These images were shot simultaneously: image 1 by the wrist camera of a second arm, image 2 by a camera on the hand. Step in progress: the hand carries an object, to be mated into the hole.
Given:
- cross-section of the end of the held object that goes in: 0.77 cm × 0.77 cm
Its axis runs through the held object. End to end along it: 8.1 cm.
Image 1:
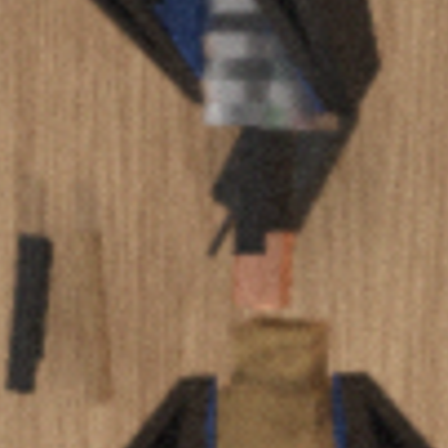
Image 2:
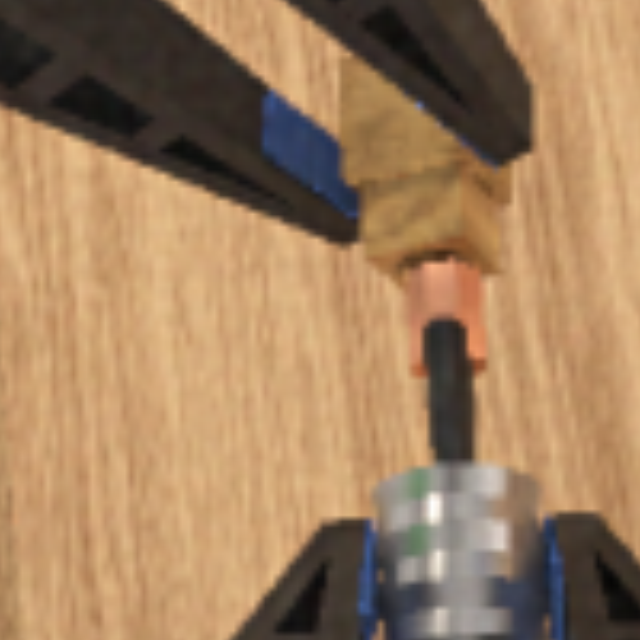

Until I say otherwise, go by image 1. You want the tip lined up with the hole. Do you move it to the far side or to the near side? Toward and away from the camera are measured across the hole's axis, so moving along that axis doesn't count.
Far side

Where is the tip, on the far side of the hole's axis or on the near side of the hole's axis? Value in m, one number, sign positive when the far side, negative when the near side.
-0.0026

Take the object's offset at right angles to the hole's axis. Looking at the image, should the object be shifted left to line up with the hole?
No
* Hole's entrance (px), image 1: [283, 323]
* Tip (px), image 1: [261, 304]
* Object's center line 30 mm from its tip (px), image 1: [271, 79]
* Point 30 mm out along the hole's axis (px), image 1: [294, 104]
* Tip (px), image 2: [443, 275]
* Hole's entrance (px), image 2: [433, 266]
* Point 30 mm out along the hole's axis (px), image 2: [449, 536]
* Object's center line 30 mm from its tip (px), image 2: [460, 555]
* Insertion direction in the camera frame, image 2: [-0.04, -0.96, 0.26]
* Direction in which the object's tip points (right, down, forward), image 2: [-0.04, -0.96, 0.26]
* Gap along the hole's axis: 0.0030 m
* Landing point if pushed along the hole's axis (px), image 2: [442, 249]
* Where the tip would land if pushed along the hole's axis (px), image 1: [260, 325]
